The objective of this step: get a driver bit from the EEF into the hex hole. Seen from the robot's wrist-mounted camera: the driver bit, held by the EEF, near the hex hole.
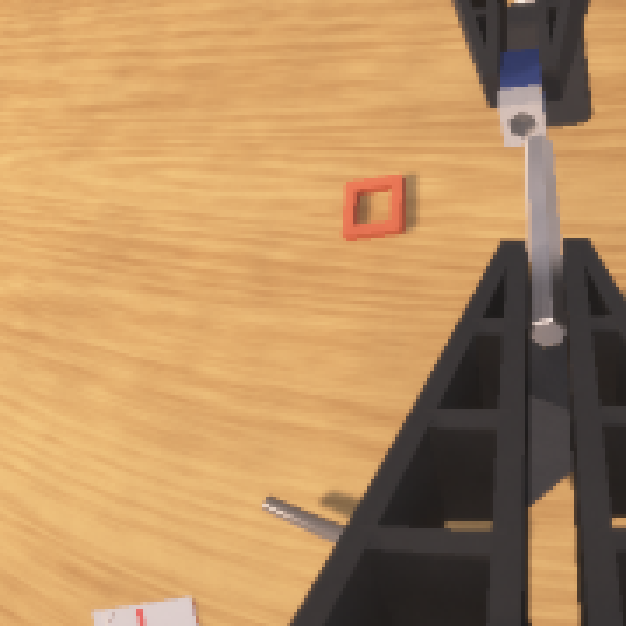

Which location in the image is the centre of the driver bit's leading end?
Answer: x=538, y=145
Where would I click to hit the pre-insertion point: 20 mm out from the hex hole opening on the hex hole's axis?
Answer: x=522, y=187
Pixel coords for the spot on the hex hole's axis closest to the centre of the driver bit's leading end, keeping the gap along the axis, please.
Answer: x=522, y=158
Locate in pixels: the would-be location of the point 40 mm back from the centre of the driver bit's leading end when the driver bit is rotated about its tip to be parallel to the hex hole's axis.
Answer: x=542, y=311
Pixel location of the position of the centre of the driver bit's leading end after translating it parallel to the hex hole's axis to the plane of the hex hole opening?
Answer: x=537, y=113
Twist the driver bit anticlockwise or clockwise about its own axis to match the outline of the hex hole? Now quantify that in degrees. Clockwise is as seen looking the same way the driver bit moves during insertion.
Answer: Can't tell exactly from this view: somewhere between 4.0 degrees anticlockwise and 39.0 degrees anticlockwise. A closer look or another angle would help.
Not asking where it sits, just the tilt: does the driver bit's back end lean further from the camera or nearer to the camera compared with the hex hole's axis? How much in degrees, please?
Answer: nearer, 1.6 degrees
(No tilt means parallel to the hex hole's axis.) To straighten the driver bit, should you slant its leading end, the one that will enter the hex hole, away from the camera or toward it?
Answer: toward
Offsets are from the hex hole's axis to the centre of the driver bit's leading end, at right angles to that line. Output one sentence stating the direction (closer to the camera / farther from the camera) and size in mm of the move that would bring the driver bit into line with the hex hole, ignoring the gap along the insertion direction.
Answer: Move it 2.4 mm farther from the camera.
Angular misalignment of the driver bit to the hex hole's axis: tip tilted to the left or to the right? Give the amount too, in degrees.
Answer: left, 0.8 degrees
